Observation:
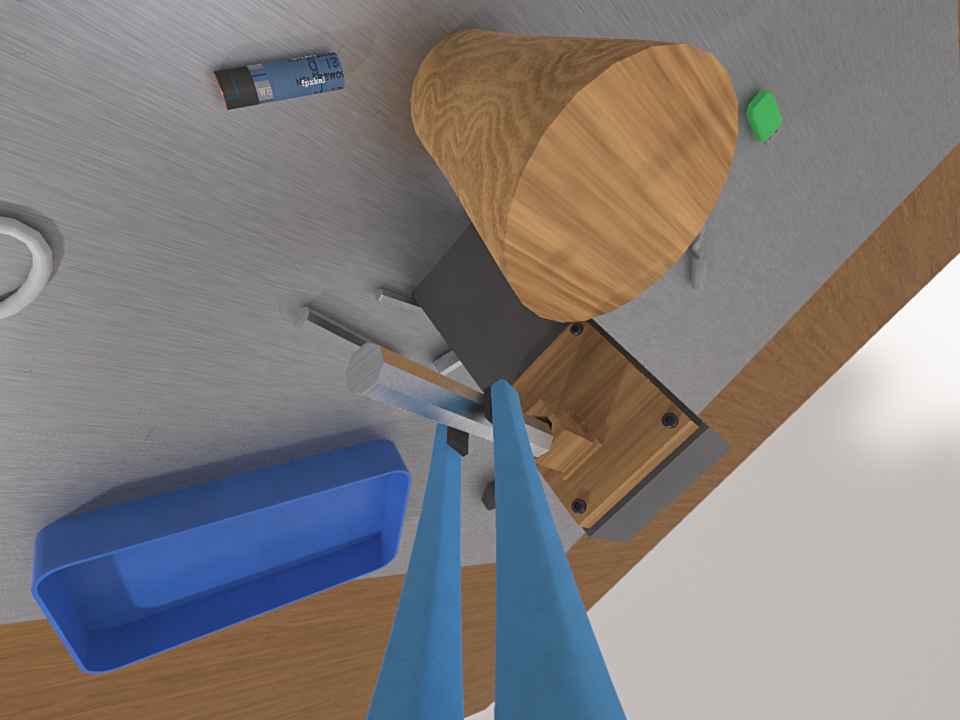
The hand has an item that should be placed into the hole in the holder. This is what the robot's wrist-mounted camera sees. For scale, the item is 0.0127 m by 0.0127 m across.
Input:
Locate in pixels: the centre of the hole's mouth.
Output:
[536, 429]

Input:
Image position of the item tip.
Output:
[537, 438]

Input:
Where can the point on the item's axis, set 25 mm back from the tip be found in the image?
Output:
[500, 423]

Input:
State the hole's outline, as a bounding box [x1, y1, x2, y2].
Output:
[522, 413, 551, 446]

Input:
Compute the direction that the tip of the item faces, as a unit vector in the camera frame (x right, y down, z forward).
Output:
[0.58, 0.32, 0.75]

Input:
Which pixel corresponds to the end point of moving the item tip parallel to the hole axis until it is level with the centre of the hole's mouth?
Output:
[546, 442]

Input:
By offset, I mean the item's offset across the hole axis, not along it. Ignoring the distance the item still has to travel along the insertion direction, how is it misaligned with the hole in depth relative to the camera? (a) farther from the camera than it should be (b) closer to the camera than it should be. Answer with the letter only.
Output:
b

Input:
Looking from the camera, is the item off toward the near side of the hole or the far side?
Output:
Near side

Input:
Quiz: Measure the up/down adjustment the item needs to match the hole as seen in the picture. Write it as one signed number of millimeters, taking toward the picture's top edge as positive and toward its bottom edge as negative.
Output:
+3.1 mm

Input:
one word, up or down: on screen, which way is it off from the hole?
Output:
down

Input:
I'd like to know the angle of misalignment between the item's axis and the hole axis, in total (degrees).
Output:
0
